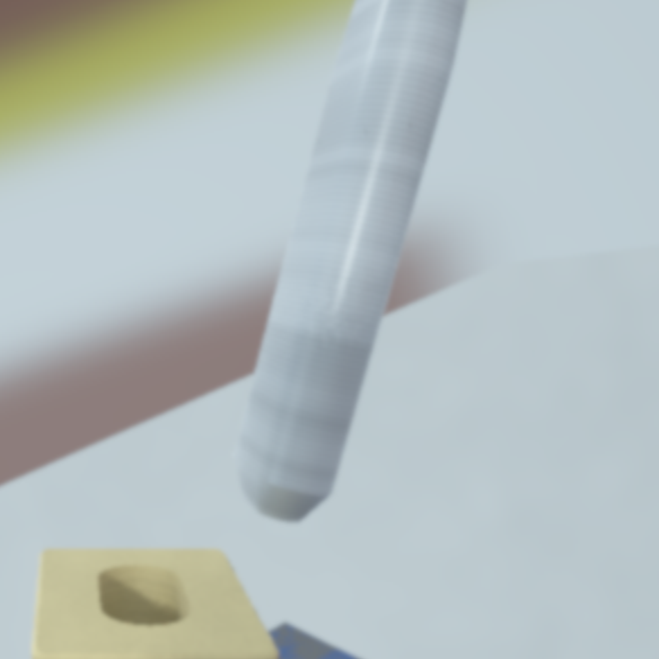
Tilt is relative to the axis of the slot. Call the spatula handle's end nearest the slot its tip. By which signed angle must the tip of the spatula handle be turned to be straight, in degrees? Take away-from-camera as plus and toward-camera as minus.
+2°

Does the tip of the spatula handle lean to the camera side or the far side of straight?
It leans to the camera side, by 2°.

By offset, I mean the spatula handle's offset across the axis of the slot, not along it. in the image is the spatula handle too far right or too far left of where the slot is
too far right

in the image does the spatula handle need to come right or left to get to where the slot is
left

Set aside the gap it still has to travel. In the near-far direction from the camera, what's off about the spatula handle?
It's too far from the camera.

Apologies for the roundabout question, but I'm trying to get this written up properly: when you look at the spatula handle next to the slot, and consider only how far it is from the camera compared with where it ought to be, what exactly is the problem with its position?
It's too far from the camera

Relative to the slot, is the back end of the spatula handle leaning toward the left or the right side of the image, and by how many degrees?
Toward the right side, 12 degrees

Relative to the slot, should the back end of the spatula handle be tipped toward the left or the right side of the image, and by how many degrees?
Toward the left side, 12 degrees
